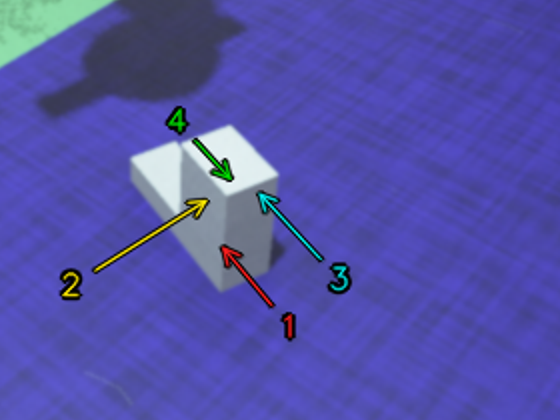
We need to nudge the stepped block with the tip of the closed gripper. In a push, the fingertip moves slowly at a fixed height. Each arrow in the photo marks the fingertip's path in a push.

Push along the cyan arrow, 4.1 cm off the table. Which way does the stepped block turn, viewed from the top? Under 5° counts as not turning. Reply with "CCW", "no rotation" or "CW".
CCW
